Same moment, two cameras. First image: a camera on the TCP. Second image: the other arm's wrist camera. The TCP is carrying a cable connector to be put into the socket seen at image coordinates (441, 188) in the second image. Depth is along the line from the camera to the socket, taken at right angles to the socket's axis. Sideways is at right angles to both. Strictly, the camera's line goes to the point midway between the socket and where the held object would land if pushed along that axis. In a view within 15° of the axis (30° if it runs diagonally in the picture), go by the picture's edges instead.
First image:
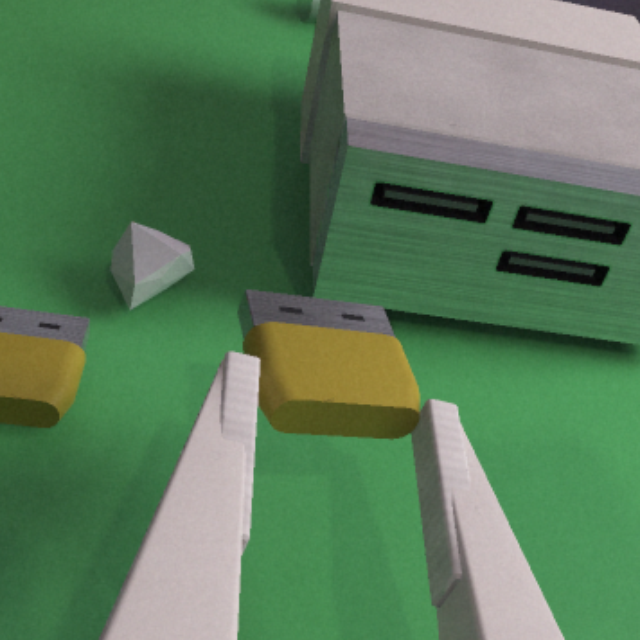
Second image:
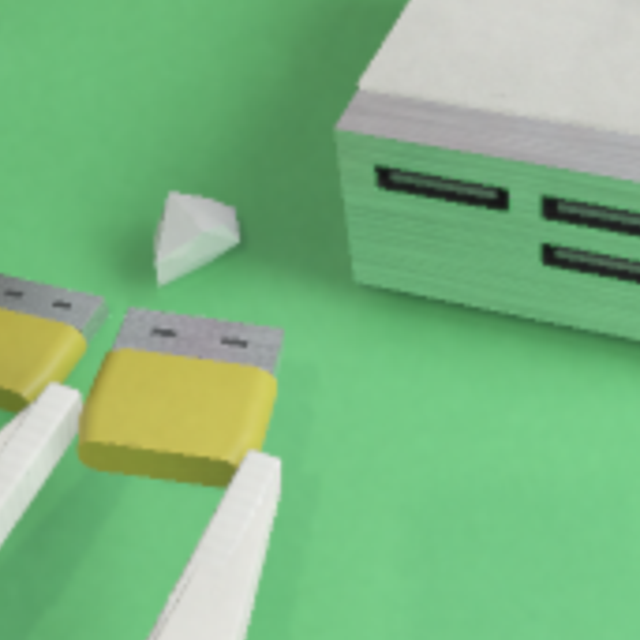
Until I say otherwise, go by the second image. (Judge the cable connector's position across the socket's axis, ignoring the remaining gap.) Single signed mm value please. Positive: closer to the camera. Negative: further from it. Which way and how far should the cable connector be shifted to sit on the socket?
12.0

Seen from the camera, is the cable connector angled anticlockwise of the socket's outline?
No

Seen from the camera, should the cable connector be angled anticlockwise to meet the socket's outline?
Yes

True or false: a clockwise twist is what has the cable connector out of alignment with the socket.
True

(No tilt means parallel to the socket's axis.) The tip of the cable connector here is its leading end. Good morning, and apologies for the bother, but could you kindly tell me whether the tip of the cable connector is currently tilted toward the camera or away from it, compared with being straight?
Away

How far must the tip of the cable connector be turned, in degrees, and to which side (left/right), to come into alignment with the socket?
11 degrees, right

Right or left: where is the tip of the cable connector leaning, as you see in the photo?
left

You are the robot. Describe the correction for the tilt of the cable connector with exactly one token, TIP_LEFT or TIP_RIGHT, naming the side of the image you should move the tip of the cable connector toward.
TIP_RIGHT

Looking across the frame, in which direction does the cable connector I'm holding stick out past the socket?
To the left.

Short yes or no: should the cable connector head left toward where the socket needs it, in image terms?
No
